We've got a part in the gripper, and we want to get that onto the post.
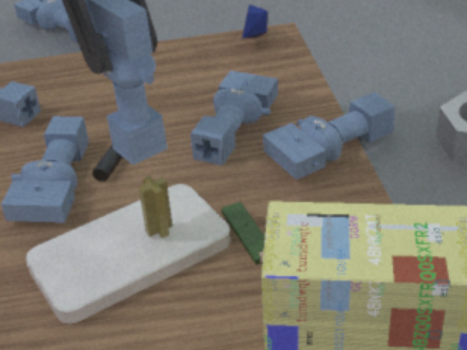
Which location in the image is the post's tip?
x=152, y=181
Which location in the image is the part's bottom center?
x=140, y=148
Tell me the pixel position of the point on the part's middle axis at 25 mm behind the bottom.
x=131, y=100
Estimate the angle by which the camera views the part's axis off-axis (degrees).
56
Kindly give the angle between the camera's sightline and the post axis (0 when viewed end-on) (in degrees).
51
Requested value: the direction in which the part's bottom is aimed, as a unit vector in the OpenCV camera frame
[0.08, 0.82, 0.57]
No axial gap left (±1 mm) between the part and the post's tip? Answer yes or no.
No
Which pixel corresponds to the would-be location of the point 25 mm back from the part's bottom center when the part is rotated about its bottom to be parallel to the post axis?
x=132, y=101
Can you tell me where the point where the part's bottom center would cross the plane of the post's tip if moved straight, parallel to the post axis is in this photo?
x=144, y=172
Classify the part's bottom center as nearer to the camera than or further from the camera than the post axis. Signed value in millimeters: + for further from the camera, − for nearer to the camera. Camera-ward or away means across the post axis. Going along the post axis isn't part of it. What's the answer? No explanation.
+7.0
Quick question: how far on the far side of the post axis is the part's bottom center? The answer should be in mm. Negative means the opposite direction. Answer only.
+7.0
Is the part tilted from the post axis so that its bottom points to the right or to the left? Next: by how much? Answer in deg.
1° right
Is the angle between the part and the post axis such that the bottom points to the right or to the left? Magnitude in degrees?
1° right
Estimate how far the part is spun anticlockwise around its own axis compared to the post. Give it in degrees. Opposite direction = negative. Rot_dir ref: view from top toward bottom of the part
+5
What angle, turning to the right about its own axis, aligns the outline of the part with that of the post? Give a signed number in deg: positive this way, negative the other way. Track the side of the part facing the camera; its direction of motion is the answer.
-5
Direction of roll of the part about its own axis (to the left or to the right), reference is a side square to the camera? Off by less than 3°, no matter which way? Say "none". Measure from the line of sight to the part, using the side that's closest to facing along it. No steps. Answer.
Right
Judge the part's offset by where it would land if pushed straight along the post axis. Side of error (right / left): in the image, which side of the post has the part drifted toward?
Left
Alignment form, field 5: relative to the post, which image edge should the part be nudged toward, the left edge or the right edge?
Right edge
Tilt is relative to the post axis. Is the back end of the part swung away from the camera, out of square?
Yes
